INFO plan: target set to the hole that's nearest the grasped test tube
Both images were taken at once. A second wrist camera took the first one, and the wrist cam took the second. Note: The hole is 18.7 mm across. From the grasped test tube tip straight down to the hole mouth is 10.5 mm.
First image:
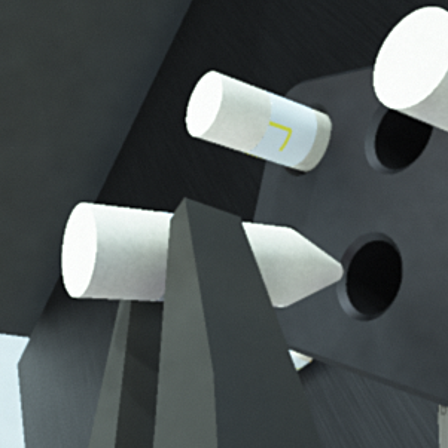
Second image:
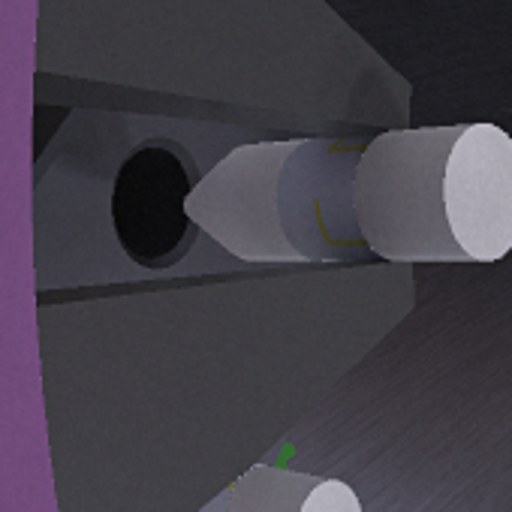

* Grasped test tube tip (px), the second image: (194, 205)
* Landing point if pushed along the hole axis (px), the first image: (369, 279)
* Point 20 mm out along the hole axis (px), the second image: (236, 207)
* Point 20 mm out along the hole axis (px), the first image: (303, 260)
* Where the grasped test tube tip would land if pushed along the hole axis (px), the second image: (154, 203)
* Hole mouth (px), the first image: (367, 276)
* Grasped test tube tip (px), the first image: (336, 271)
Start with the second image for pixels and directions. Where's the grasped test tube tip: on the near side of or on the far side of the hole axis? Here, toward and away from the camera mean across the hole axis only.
Near side
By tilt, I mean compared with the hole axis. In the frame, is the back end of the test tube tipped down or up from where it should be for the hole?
up
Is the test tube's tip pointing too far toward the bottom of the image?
Yes
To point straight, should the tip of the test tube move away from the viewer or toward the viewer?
toward
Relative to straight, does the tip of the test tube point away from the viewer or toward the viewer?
away
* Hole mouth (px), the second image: (159, 203)
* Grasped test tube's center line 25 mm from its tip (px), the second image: (290, 200)
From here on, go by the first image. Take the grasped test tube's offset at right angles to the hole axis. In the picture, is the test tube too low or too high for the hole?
It's too low in the picture.
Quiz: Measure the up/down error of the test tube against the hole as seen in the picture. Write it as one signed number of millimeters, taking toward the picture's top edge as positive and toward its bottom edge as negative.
-0.7 mm
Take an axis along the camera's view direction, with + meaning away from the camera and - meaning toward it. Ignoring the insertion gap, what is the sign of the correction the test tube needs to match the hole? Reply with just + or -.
+
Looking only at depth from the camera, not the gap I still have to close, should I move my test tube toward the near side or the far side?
Toward the far side.
